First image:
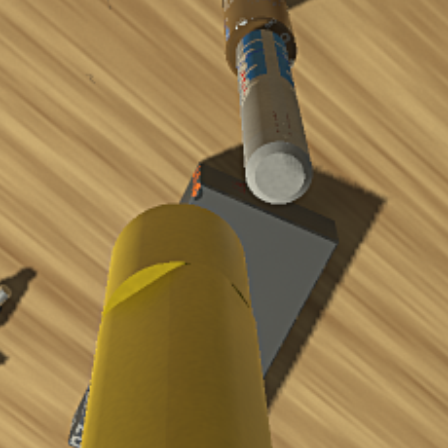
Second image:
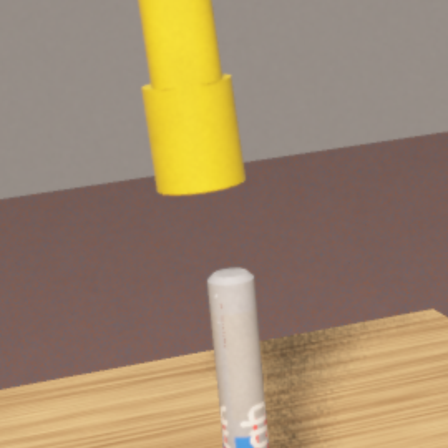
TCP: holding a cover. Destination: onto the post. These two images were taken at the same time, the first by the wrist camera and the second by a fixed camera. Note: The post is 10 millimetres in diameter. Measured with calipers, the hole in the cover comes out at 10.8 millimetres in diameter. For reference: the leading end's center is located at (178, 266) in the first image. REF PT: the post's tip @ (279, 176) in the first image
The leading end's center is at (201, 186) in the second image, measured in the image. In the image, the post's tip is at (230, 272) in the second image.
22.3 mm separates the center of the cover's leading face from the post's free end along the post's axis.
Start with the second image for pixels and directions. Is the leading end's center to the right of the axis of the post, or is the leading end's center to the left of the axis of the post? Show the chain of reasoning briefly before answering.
Leading end at (201, 186), post at (230, 272)
Gap along the axis ≈ 22.3 mm
Pushed straight on, it lands at (212, 293)
Its miss has a component of 19.9 px left
Scale that way ≈ 4.82 px/mm
Offset = 19.9 / 4.82 = 4.1 mm
=> Left
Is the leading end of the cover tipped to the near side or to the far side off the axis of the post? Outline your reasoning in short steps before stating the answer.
If it were straight, the cover would be seen about 78° from end-on
It's seen about 81° from end-on
Its tail end leans 81 - 78 = 3° to the far side, so its leading end points to the near side
=> Near side
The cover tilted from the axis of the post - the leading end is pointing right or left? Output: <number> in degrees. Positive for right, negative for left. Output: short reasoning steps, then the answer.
Leading end at (201, 186)
30 mm back along its center line: (179, 35)
If it were straight, that would be at (187, 35)
The difference has a component of 7.5 px left
At about 5.14 px/mm, that's 7.5 / 5.14 = 1.5 mm
Its tail end leans asin(1.5 / 30) = 3° that way, so its leading end points right
=> 3
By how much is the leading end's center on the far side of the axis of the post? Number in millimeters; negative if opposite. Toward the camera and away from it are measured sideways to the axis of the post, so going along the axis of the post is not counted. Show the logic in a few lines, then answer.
The second image: leading end at (201, 186), post at (230, 272)
The first image: leading end at (178, 266), post at (279, 176)
Let g be the gap along the axis, d the offset away from the second image's camera, and s the offset to the right in the second image
s ≈ -4.1 mm
In the second image it looks 17.7 mm out along the axis: 0.97 g + 0.26 d = 17.7
In the first image it looks -14.9 mm across the axis (right is positive): 0.92 d + 0.38 s = -14.9
Solving: g = 22.1 mm, d = -14.5 mm
=> -14.5
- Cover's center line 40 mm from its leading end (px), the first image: (176, 415)
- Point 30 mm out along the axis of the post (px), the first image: (292, 265)
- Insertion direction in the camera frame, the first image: [0.04, -0.32, 0.95]
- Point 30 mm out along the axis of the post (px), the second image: (217, 133)
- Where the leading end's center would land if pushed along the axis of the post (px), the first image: (181, 200)
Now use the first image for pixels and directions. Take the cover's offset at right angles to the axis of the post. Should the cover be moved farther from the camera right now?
No
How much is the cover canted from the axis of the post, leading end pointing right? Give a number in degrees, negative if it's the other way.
-1
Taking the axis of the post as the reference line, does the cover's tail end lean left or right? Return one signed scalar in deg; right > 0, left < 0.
1
